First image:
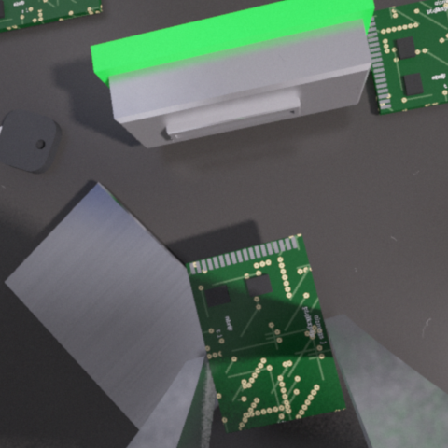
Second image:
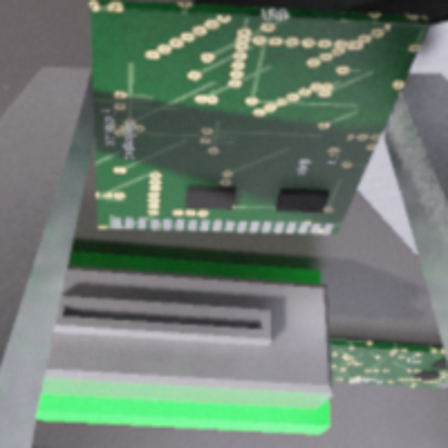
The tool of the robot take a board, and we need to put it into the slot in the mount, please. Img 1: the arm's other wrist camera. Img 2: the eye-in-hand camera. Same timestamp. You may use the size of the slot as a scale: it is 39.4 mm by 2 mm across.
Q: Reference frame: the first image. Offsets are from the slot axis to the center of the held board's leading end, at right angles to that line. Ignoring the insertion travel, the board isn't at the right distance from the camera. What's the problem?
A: It's too far from the camera.

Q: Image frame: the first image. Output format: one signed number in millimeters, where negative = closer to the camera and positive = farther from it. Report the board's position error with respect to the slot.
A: 3.4

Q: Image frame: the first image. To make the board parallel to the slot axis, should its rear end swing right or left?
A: left

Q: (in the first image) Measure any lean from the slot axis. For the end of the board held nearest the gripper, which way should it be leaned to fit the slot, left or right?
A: left

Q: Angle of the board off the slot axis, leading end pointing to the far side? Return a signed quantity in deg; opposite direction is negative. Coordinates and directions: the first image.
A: -3

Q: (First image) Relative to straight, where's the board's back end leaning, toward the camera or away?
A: It's leaning away from the camera.

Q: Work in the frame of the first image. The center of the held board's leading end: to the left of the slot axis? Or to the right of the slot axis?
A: left

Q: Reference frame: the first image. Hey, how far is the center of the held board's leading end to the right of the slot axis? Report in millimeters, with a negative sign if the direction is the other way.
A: -4.0

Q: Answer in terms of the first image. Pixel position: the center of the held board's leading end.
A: [242, 248]

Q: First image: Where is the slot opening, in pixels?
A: [234, 124]

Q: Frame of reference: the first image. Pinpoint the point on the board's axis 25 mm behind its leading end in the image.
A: [261, 324]

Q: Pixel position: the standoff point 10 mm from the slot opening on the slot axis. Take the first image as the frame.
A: [239, 154]

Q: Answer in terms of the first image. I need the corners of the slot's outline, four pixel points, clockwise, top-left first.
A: [175, 135], [294, 110], [294, 113], [177, 138]

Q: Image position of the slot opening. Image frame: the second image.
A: [164, 317]

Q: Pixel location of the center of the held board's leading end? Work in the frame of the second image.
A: [219, 226]

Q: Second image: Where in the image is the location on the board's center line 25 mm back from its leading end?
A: [235, 149]

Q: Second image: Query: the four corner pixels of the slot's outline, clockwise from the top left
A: [64, 305], [262, 318], [263, 329], [62, 316]

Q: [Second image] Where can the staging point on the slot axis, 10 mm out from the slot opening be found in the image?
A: [170, 301]

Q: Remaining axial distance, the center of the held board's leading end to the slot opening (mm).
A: 40.1 mm

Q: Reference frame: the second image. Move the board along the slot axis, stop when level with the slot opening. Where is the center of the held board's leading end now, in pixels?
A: [187, 303]

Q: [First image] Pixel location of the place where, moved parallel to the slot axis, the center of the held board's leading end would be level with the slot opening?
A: [223, 131]
